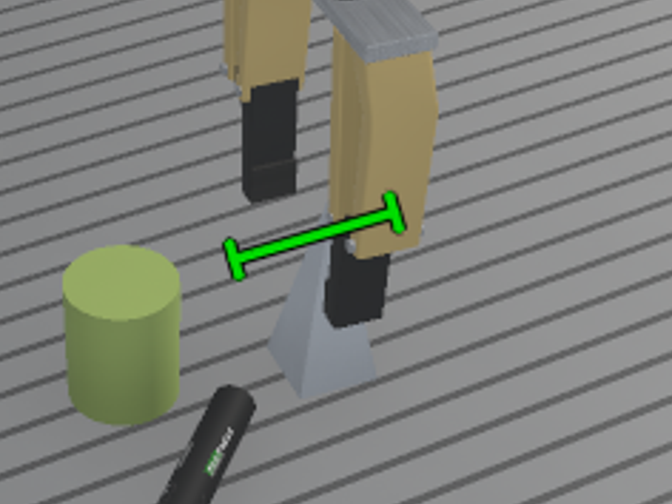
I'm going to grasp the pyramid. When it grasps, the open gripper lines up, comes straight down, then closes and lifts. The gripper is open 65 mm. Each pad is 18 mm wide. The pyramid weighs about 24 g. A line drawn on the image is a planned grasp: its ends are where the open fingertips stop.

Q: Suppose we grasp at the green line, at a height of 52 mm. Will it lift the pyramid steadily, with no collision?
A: Yes
